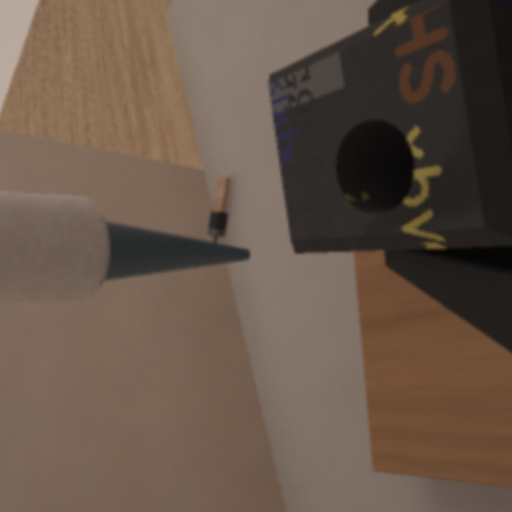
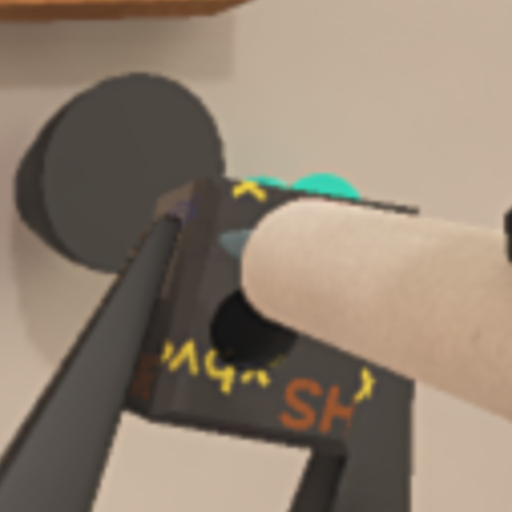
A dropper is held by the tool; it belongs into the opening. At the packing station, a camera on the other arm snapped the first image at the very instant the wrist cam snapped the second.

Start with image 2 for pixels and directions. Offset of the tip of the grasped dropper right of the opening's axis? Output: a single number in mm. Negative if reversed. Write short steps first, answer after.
Tip at (225, 239), opening at (254, 329)
Gap along the axis ≈ 11.9 mm
Pushed straight in, it lands at (204, 244)
Its miss has a component of 56.7 px left
Scale that way ≈ 7.95 px/mm
Offset = 56.7 / 7.95 = 7.1 mm
So: -7.1

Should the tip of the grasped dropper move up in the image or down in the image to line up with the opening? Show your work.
Tip at (225, 239), opening at (254, 329)
Gap along the axis ≈ 11.9 mm
Pushed straight in, it lands at (204, 244)
Its miss has a component of 84.9 px up in the image
Scale that way ≈ 7.94 px/mm
Offset = 84.9 / 7.94 = 10.7 mm
So: down

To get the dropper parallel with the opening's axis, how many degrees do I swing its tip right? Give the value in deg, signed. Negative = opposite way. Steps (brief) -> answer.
Tip at (225, 239)
50 mm back along its center line: (420, 297)
If it were straight, that would be at (363, 207)
The difference has a component of 70.6 px right
At about 12.54 px/mm, that's 70.6 / 12.54 = 5.6 mm
Its tail end leans asin(5.6 / 50) = 6° that way, so its tip points left
So: +6

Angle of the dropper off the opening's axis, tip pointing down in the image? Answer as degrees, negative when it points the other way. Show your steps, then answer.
Tip at (225, 239)
50 mm back along its center line: (420, 297)
If it were straight, that would be at (363, 207)
The difference has a component of 90.4 px down in the image
At about 12.46 px/mm, that's 90.4 / 12.46 = 7.3 mm
Its tail end leans asin(7.3 / 50) = 8° that way, so its tip points up in the image
So: -8
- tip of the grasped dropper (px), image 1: (246, 254)
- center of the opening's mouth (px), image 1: (372, 167)
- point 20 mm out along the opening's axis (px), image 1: (222, 182)
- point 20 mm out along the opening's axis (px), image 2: (297, 331)
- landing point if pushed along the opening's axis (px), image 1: (325, 244)
